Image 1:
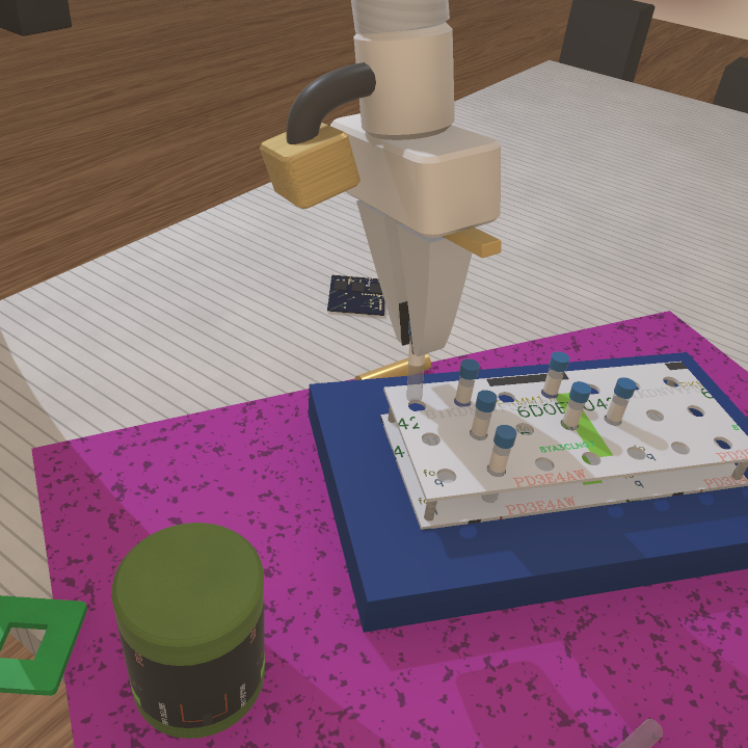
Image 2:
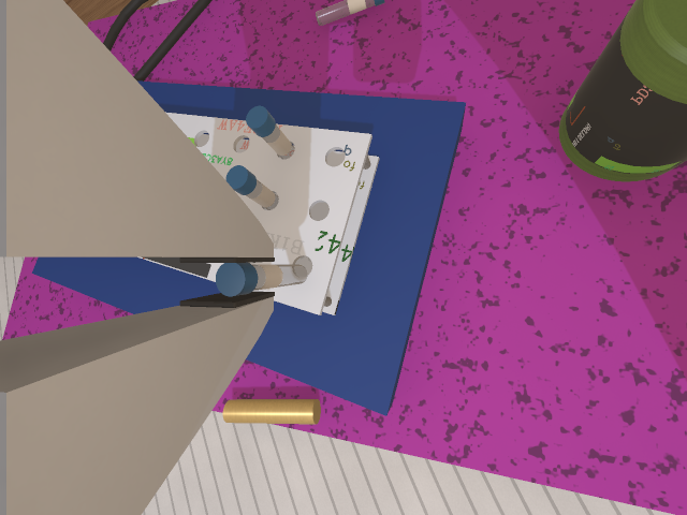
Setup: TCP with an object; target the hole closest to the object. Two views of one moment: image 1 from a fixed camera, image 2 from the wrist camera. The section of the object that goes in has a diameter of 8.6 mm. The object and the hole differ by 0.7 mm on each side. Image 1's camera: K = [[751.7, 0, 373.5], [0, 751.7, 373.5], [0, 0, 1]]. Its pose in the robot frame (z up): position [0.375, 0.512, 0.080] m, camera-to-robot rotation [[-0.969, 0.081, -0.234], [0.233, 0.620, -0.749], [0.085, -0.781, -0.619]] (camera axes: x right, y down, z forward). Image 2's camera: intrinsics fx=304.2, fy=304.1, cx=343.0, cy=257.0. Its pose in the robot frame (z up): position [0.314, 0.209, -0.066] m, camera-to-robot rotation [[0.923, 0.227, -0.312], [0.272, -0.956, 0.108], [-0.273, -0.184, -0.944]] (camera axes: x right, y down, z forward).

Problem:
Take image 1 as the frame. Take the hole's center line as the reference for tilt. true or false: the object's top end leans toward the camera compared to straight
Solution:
false
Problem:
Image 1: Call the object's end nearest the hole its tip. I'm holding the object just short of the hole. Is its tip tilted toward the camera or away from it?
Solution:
Toward the camera.
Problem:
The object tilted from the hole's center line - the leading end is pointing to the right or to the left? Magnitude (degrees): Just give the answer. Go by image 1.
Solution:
5° right
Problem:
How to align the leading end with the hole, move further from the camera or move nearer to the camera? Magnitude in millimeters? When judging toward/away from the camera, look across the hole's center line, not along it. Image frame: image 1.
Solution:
3.2 mm nearer
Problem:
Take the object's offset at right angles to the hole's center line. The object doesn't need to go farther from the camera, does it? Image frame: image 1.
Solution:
No, it doesn't.
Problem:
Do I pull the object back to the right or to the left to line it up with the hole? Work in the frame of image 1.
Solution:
right
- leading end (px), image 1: [414, 398]
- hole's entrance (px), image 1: [416, 405]
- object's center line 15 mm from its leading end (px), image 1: [415, 375]
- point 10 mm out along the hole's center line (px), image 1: [419, 392]
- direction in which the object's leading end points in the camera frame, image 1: [-0.02, 0.87, 0.50]
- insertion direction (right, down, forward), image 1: [-0.08, 0.78, 0.62]
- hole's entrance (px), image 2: [302, 266]
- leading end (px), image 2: [299, 274]
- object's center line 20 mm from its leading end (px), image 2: [276, 275]
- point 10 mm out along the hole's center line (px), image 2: [292, 262]
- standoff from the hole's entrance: 2.2 mm
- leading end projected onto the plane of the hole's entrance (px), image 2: [301, 274]
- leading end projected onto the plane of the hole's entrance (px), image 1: [413, 401]
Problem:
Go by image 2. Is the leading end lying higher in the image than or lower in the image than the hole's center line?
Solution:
lower
